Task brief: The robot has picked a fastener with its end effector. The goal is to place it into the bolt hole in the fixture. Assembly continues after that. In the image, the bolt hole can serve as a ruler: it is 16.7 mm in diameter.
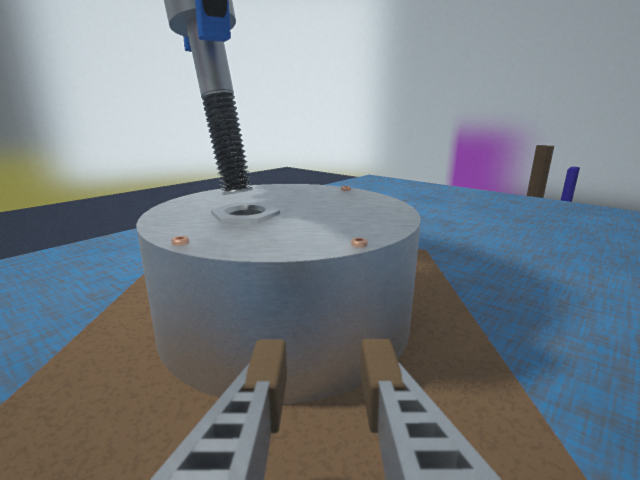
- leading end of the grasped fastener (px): (237, 192)
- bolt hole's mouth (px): (245, 210)
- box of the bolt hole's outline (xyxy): [228, 205, 262, 214]
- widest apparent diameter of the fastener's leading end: 30 px
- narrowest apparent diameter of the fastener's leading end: 1 px
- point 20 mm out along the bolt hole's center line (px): (242, 170)
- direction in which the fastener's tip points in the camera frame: [0.17, 0.98, 0.14]
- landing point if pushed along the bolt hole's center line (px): (238, 210)
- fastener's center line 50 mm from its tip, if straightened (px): (229, 82)

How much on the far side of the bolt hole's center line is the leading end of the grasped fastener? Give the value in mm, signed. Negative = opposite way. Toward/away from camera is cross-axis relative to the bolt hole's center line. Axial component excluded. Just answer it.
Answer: -1

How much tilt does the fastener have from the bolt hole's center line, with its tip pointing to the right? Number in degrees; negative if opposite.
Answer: 7

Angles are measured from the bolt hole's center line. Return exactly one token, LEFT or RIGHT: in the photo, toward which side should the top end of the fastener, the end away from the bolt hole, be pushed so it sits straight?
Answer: RIGHT

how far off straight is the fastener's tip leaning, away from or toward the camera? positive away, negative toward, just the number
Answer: -13°

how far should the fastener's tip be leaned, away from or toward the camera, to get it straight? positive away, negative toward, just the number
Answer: +13°

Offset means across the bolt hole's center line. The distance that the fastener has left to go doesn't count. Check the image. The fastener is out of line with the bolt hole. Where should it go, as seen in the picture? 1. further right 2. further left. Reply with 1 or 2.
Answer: 1

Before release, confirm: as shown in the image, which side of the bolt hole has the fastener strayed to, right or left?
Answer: Left
